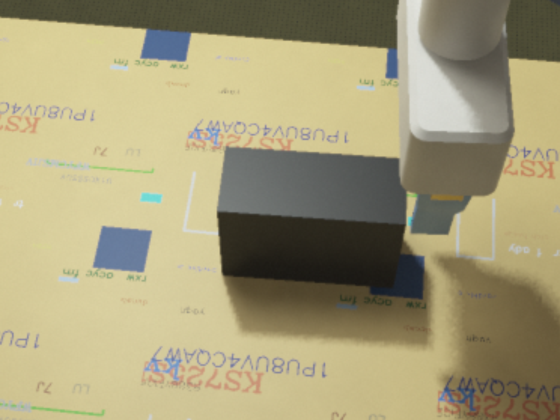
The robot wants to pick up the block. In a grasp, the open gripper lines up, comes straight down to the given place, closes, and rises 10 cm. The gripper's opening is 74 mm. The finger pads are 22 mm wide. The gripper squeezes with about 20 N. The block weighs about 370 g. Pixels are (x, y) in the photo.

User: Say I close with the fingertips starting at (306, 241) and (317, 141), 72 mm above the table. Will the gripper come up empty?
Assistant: No.
